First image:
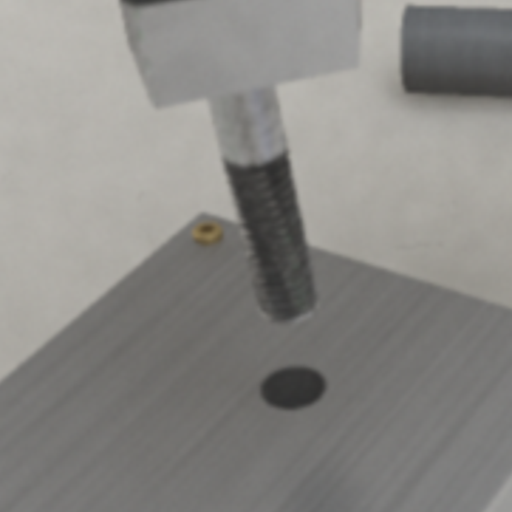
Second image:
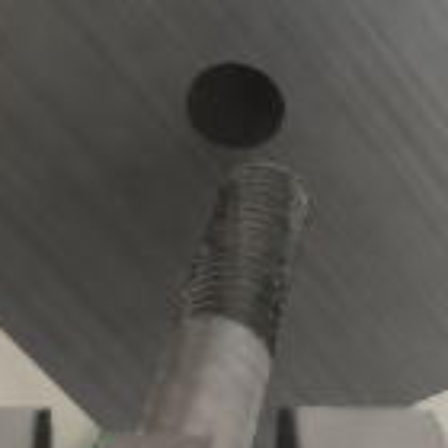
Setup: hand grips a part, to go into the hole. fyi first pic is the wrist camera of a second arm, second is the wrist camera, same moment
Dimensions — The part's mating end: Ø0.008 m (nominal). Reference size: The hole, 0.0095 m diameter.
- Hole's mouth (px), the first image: (293, 387)
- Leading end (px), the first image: (289, 306)
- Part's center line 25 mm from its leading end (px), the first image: (247, 119)
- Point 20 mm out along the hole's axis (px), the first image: (270, 267)
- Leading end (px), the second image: (265, 198)
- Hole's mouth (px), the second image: (234, 106)
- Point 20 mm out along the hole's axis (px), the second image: (202, 216)
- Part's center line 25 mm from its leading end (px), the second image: (209, 387)
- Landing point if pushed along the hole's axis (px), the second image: (286, 106)
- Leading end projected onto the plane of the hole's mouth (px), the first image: (307, 407)
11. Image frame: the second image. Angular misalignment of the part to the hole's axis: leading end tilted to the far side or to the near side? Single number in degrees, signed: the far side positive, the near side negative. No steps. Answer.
-2
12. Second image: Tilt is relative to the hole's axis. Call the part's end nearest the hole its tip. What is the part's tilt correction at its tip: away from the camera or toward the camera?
The tip needs 2° away from the camera.
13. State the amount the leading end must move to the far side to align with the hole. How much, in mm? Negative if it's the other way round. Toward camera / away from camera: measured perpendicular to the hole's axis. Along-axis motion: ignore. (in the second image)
1.4
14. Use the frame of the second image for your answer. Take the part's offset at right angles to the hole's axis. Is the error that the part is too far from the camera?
No
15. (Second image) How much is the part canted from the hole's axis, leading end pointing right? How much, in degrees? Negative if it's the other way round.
2
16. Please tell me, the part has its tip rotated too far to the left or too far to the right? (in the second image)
Too far to the right.
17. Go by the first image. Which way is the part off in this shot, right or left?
It's off to the right.
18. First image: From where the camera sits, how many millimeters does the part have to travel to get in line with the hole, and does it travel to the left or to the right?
1.4 mm, to the left
